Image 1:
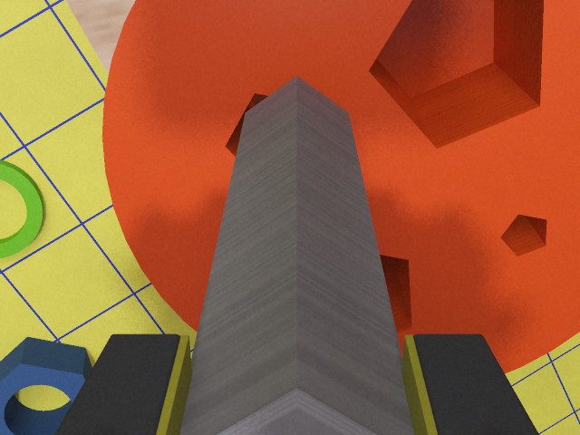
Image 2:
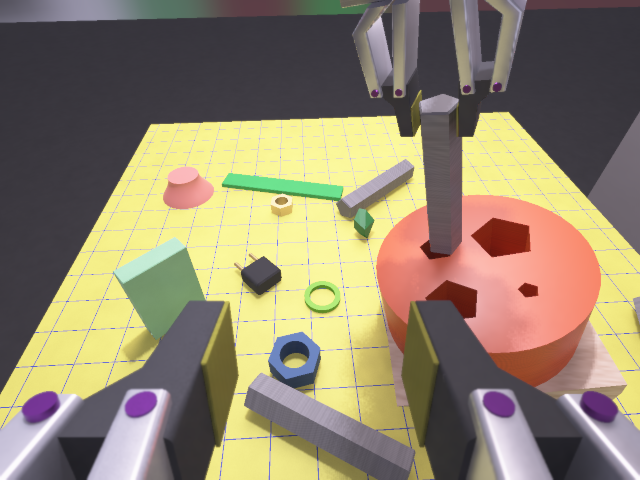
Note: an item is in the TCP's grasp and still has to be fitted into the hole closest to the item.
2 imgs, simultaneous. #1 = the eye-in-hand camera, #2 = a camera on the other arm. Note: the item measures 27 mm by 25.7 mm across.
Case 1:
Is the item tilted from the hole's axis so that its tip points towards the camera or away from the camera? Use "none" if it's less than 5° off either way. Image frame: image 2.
none
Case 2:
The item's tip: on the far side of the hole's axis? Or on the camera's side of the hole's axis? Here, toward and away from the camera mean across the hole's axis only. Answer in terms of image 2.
far side
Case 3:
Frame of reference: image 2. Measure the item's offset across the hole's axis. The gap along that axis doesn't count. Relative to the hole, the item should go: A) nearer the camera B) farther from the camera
A
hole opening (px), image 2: (436, 247)
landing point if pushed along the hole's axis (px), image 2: (444, 245)
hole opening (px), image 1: (277, 140)
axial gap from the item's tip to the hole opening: 1.1 mm
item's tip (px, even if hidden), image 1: (296, 127)
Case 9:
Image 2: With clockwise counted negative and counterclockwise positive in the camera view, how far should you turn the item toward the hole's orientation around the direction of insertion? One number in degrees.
+24.4°
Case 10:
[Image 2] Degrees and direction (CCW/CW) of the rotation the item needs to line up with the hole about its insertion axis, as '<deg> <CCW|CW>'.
24.4 CCW
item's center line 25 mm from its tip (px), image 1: (296, 160)
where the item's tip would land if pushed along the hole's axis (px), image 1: (296, 125)
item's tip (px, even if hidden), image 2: (444, 244)
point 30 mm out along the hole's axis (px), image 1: (274, 183)
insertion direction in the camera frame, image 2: [0.25, 0.69, 0.67]
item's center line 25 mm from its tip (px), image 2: (443, 222)
